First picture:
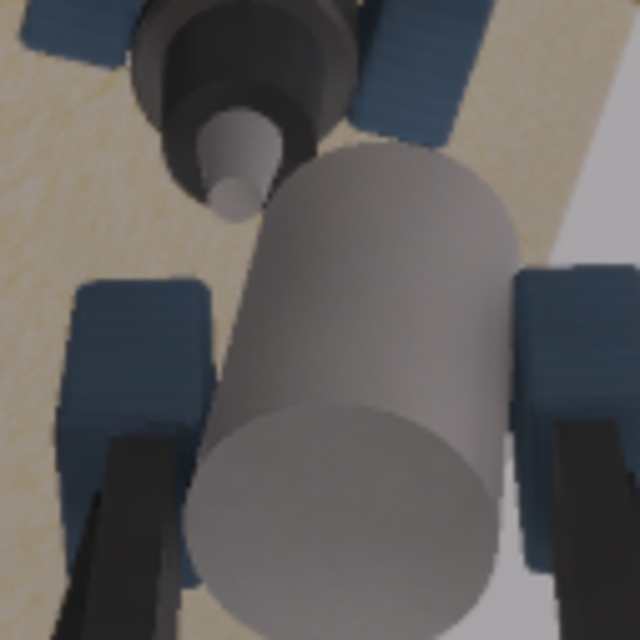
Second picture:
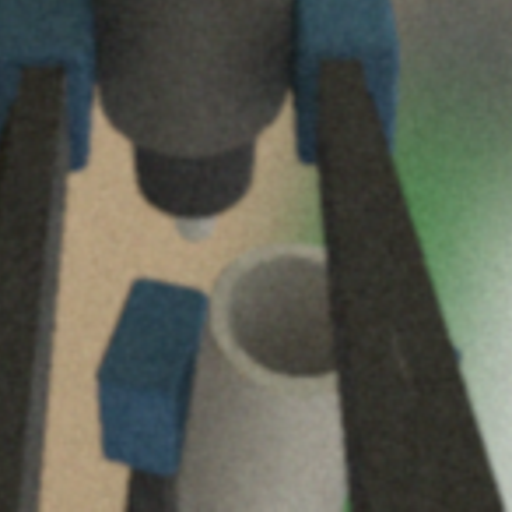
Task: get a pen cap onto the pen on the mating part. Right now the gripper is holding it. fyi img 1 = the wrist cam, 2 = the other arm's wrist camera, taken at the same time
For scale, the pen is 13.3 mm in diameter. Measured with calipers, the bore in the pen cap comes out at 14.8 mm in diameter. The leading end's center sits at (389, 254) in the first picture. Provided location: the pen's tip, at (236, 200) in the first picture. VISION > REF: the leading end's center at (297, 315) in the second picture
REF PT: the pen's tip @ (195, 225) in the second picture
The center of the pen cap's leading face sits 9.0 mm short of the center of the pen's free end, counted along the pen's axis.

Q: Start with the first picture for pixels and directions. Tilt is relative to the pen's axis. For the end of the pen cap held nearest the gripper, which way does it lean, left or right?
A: left
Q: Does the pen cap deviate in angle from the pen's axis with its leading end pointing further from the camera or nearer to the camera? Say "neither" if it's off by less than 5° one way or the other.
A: neither
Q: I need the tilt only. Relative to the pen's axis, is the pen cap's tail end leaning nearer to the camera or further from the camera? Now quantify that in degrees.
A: 0.9° nearer
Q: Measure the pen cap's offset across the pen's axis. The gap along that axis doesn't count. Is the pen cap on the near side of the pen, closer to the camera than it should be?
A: Yes
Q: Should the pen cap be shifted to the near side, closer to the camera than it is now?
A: No
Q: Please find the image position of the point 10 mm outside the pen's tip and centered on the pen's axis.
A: (231, 277)
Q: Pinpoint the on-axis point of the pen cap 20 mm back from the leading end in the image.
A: (359, 429)
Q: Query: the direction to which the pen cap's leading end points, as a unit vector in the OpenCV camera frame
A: [0.06, -0.41, 0.91]
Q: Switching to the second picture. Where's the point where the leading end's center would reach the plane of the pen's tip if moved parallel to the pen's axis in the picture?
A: (299, 254)
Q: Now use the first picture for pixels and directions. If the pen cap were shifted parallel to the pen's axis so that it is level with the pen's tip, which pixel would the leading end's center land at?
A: (386, 186)
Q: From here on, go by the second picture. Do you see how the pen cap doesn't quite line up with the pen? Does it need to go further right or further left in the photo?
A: It needs to go further left.
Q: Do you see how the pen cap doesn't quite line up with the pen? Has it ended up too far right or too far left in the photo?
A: It's ended up too far right.
